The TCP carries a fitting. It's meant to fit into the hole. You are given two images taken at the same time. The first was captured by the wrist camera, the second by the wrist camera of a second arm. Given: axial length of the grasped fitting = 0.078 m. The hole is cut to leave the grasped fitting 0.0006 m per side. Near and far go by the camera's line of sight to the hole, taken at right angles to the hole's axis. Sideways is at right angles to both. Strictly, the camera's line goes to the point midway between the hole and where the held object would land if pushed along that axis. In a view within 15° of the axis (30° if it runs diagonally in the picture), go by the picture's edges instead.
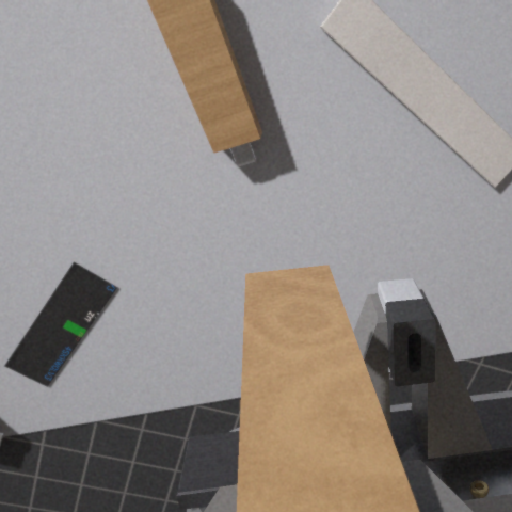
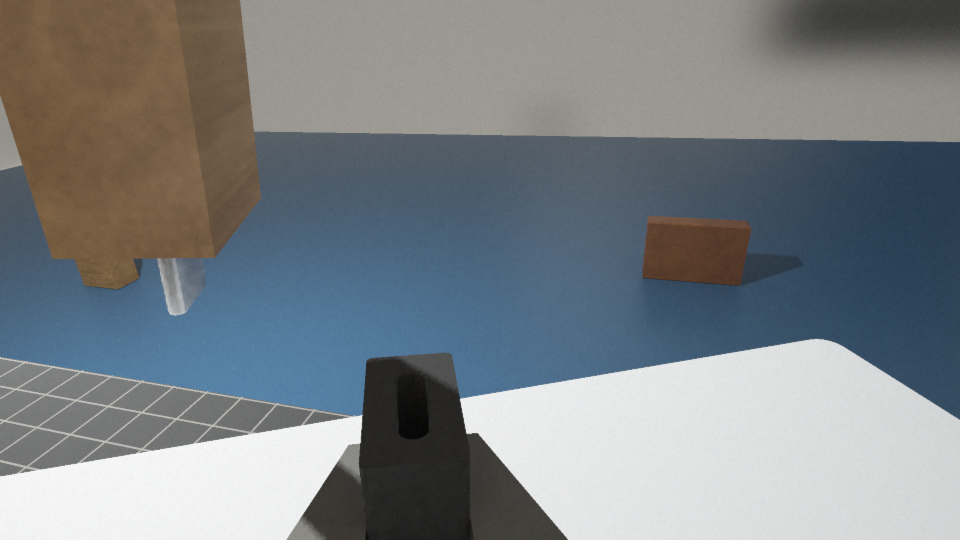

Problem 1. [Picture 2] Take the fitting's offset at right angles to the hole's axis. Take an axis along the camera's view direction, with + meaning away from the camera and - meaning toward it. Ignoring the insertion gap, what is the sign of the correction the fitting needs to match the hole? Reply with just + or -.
-

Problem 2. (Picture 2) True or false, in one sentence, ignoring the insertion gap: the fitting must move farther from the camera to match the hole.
False, it must not move farther from the camera.

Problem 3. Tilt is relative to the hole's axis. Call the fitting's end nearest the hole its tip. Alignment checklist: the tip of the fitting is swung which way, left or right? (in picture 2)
left

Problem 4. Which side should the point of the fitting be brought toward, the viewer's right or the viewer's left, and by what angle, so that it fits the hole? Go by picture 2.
The viewer's right, 3°
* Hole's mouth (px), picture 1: (414, 353)
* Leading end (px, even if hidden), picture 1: (289, 298)
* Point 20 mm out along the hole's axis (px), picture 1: (436, 405)
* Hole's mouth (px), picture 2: (412, 401)
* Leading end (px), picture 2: (188, 298)
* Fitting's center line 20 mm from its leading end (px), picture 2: (157, 133)
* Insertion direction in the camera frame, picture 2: [0.00, 0.91, 0.42]
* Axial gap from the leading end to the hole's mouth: 4 mm
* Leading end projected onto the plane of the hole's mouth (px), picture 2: (195, 325)
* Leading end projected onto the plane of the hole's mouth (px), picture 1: (289, 290)

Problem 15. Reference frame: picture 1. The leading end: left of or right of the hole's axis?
Left

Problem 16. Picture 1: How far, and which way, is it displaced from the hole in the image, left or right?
23 mm left
